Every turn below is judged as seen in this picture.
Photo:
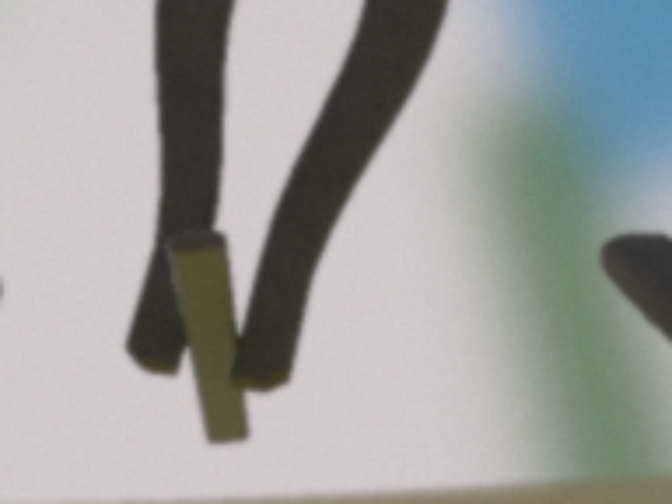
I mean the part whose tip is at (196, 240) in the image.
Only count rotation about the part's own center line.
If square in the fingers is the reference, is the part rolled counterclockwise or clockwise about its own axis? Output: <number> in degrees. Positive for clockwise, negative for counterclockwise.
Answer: -18

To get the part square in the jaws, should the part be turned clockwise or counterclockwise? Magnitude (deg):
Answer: 18° clockwise
